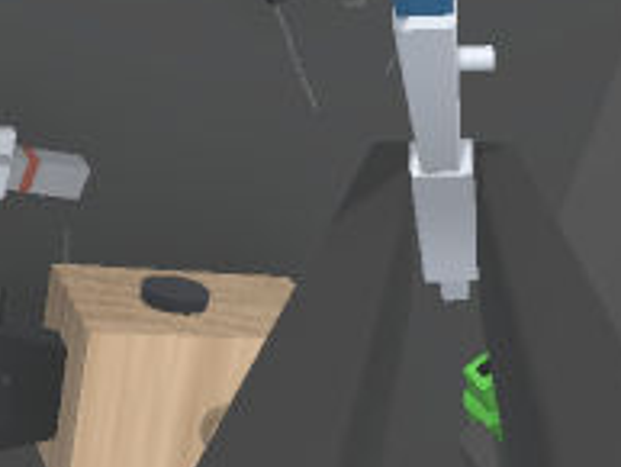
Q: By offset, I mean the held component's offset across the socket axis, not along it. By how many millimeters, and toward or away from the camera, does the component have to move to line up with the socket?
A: 1.5 mm away from the camera.
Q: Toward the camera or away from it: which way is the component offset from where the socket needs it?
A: Toward
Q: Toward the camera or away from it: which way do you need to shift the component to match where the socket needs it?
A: Away
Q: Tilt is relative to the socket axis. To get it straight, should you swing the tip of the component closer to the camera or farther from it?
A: closer
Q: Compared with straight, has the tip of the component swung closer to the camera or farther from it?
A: farther
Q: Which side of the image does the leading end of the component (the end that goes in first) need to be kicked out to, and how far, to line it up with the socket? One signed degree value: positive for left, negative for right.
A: -5.7°
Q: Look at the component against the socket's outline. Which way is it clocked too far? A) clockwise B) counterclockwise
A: A
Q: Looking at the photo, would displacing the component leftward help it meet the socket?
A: No
